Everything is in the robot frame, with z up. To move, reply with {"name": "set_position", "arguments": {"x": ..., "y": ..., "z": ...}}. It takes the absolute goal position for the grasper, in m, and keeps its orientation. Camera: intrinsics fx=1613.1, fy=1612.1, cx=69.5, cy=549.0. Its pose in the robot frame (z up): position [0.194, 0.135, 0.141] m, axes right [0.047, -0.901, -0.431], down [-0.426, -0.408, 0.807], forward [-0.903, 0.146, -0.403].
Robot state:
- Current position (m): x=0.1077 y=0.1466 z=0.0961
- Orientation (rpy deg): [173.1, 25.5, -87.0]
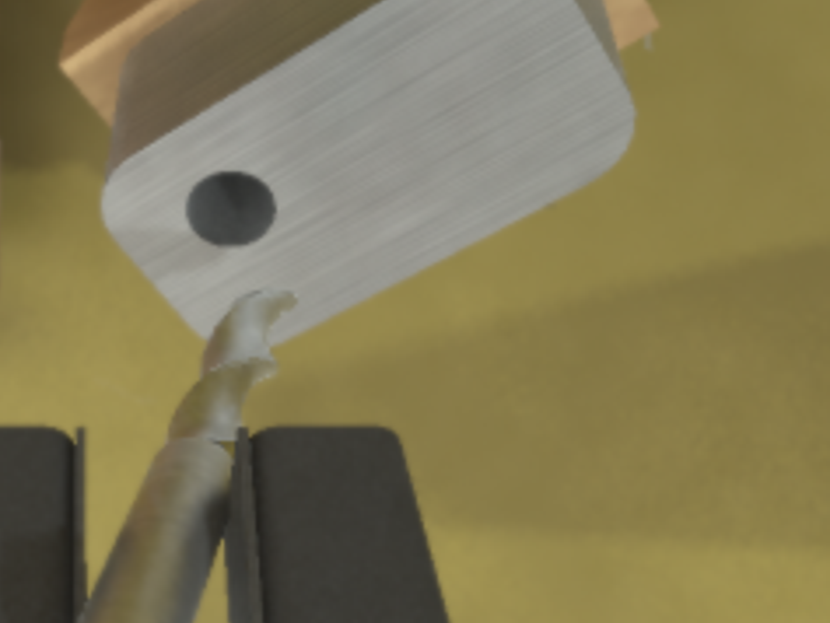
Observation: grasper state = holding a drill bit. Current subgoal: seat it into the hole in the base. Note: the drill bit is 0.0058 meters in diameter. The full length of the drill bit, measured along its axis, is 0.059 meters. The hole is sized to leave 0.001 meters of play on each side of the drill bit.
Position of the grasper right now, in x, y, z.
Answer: x=0.1077 y=0.1466 z=0.0961
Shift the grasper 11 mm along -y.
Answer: {"name": "set_position", "arguments": {"x": 0.1077, "y": 0.1356, "z": 0.0961}}
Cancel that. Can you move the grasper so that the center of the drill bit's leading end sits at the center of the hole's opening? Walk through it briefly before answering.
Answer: Now at x=0.1077 y=0.1466 z=0.0961
Move by x=-0.0026 y=0.0065 z=-0.0094
x: 0.1077 - 0.0026 = 0.1051
y: 0.1466 + 0.0065 = 0.1531
z: 0.0961 - 0.0094 = 0.0867
Final answer: {"name": "set_position", "arguments": {"x": 0.1051, "y": 0.1531, "z": 0.0867}}
